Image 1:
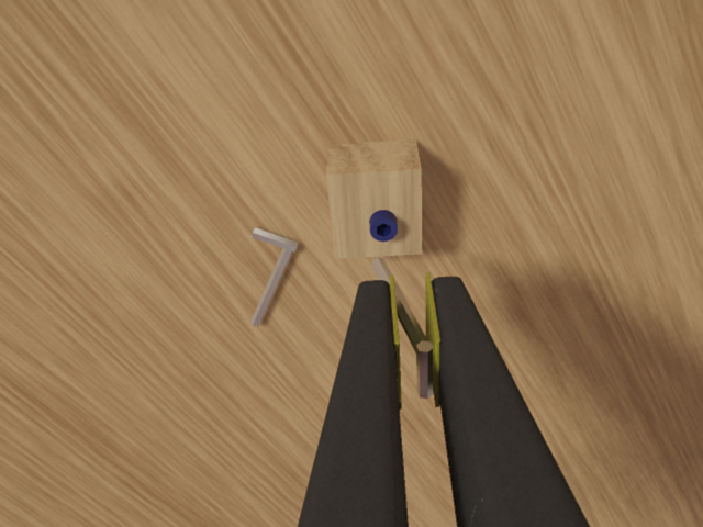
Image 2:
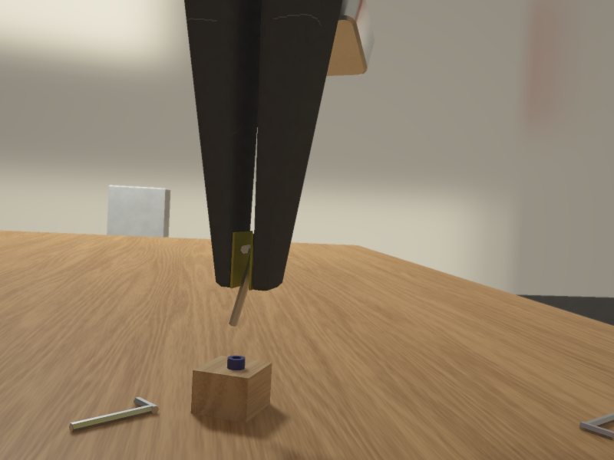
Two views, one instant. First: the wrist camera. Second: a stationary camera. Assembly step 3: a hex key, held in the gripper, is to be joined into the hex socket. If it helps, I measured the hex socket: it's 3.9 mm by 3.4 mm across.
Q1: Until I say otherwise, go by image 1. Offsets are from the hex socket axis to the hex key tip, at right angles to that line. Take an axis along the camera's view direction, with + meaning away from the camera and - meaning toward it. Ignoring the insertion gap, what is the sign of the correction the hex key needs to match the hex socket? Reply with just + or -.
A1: -
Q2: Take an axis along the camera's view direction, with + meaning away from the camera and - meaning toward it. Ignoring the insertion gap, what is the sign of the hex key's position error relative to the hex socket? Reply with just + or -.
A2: +
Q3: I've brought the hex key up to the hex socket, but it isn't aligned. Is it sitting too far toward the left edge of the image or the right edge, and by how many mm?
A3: The left edge, 1.9 mm
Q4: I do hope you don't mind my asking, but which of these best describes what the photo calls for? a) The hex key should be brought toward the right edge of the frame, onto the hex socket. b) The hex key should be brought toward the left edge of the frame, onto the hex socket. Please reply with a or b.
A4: a
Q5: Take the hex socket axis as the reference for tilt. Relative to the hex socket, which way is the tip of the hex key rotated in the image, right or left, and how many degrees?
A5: Left, 14.9 degrees
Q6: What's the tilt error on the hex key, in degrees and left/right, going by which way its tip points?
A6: 14.9° left
